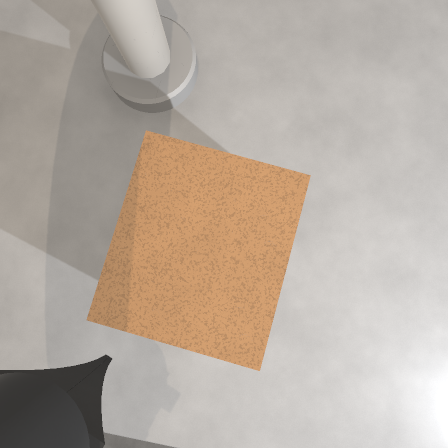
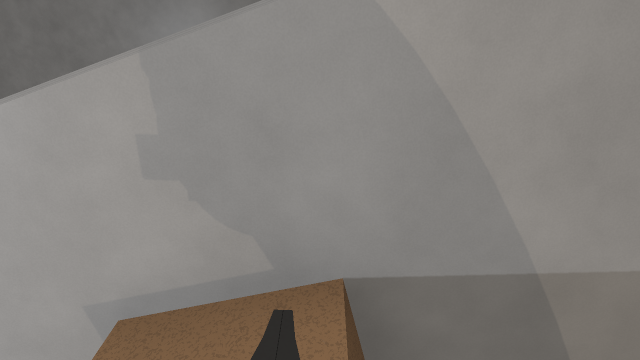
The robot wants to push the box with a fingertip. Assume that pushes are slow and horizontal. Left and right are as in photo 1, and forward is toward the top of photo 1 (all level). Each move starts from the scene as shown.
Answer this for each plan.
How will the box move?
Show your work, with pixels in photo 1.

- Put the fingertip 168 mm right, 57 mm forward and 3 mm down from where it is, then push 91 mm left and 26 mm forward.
Center of mass: [205, 246]
Path: [334, 281] to [213, 246]
Looking along the push, its line passes 2 mm right of the center of mass.
That leaves almost no lever to turn it.
Answer: It slides along with almost no turn.

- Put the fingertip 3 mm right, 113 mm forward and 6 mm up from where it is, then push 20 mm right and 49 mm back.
Center of mass: [205, 246]
Path: [112, 205] to [137, 273]
Looking along the push, its line passes 51 mm right of the center of mass.
Pushing on the right turns it counterclockwise.
Answer: It slides, and turns counterclockwise by about 20° (seen from above).

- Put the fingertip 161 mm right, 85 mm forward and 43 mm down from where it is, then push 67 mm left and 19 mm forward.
Center of mass: [205, 246]
Path: [308, 244] to [233, 223]
Looking along the push, its line passes 26 mm right of the center of mass.
Pushing on the right turns it counterclockwise.
Answer: It slides, and turns counterclockwise by about 20° (seen from above).

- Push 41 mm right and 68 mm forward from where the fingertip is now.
Center of mass: [205, 246]
Path: [106, 362] to [164, 267]
Looking along the push, its line passes 17 mm left of the center of mass.
Pushing on the left turns it clockwise.
Answer: It slides, and turns clockwise by about 15° (seen from above).

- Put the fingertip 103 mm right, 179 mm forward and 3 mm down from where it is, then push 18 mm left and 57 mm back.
Center of mass: [205, 246]
Path: [247, 124] to [224, 196]
Looking along the push, its line passes 3 mm left of the center of mass.
That leaves almost no lever to turn it.
Answer: It slides along with almost no turn.
